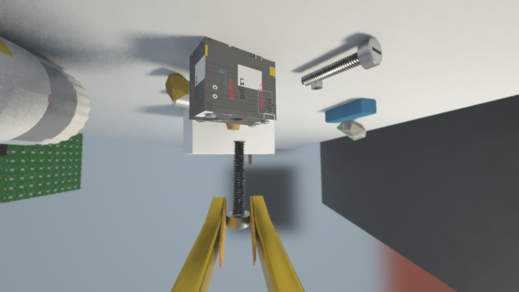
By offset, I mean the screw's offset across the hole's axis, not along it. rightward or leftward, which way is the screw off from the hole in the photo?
rightward
